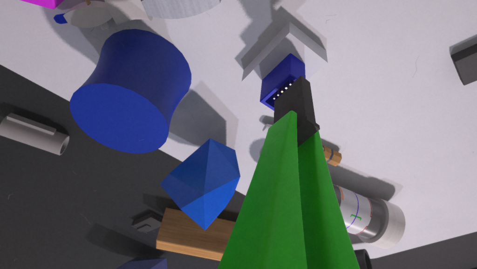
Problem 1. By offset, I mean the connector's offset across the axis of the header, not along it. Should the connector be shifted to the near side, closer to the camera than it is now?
No

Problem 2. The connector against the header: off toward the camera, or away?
toward the camera

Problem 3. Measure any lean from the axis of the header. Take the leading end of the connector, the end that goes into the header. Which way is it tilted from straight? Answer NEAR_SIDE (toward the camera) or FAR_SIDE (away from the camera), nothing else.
FAR_SIDE

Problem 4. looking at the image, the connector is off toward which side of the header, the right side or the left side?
the right side

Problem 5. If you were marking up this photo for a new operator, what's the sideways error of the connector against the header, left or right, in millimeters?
Right, 4 mm

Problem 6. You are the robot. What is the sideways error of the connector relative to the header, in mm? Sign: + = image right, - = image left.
+4 mm
